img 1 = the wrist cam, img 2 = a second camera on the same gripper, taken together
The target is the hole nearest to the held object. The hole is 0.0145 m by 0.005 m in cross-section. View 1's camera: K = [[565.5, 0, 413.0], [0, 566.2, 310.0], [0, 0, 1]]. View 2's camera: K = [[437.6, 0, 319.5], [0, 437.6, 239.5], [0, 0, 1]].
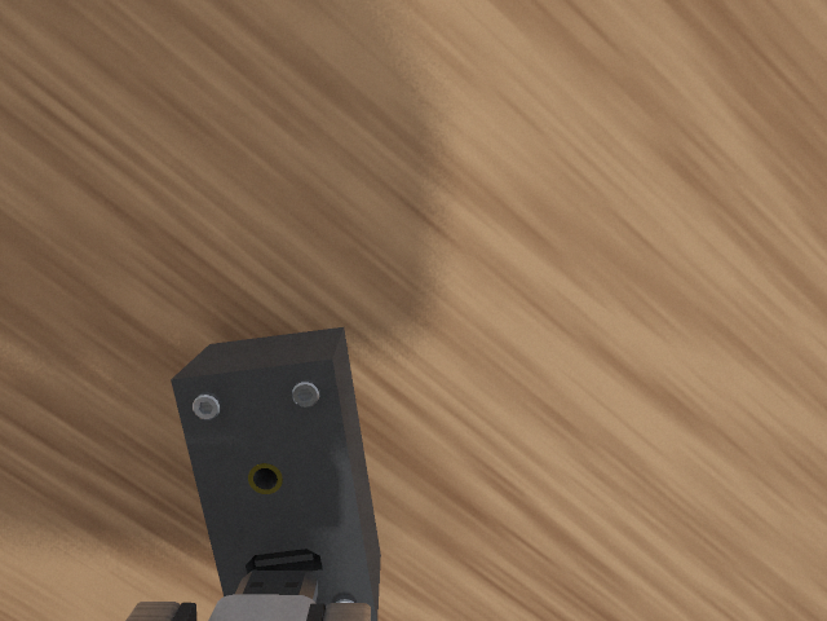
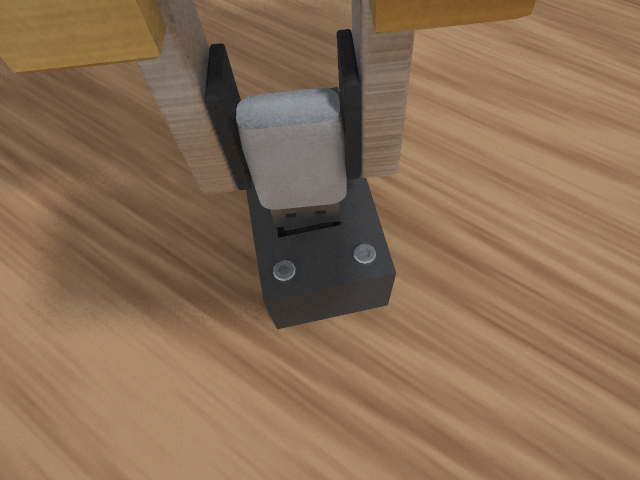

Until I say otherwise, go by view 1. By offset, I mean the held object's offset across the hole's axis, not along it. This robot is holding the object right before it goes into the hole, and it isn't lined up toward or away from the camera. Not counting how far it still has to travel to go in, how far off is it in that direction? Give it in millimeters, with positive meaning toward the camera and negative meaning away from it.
-1 mm

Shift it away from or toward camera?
Toward

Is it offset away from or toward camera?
Away

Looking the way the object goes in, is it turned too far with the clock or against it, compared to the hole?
With it

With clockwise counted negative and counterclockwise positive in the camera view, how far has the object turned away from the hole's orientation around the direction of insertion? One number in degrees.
-8°

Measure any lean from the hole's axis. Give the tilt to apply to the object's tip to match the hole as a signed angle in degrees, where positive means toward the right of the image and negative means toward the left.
-2°

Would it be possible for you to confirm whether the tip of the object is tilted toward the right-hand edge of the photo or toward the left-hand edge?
It is tilted toward the right-hand edge.

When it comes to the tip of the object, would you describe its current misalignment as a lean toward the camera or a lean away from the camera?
Away
